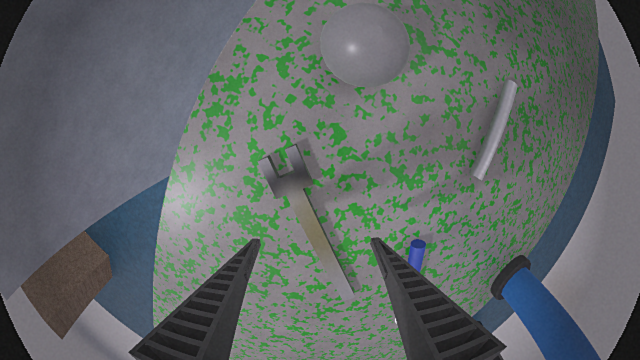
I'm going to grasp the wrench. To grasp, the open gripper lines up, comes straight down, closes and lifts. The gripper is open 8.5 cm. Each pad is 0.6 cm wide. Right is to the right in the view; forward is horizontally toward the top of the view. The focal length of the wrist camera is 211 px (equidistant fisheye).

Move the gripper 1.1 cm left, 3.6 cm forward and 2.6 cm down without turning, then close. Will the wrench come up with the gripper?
Yes
